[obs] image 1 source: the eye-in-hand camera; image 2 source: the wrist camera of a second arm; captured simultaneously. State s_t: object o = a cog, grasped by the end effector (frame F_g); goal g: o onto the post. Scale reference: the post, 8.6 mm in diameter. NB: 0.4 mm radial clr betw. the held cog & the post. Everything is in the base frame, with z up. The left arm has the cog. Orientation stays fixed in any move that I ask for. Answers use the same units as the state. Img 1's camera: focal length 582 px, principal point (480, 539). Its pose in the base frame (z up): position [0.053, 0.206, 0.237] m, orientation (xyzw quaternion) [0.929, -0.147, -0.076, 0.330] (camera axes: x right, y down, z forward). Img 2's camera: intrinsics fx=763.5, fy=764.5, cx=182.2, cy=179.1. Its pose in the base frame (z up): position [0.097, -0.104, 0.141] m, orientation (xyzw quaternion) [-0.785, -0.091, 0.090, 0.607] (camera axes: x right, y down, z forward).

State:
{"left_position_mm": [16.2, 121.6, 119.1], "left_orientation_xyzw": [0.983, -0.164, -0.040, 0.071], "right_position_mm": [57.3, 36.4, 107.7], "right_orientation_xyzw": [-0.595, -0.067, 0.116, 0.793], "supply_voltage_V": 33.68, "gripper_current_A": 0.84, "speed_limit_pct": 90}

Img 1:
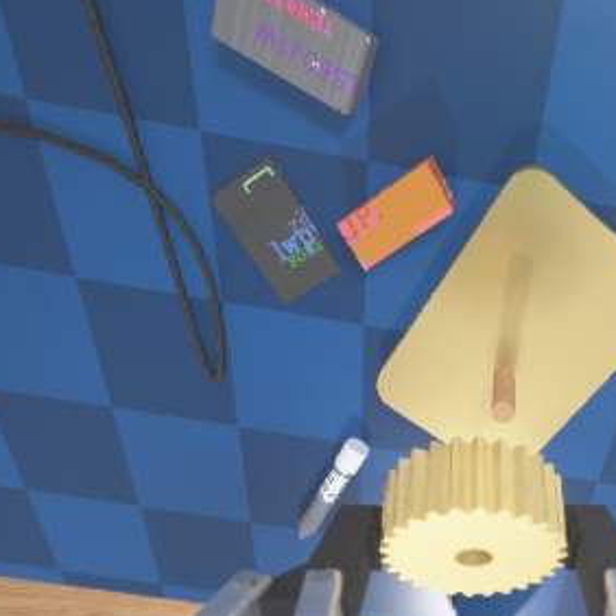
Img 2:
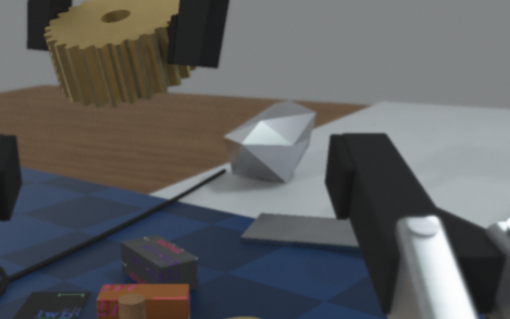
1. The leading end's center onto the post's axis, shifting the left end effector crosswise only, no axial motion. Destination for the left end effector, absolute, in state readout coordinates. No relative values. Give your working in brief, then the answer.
Now at [16.2, 121.6, 119.1]
Move by [2.1, -15.4, 0.0]
x: 16.2 + 2.1 = 18.3
y: 121.6 - 15.4 = 106.2
z: 119.1 + 0.0 = 119.1
=> [18.3, 106.2, 119.1]

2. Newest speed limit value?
90%
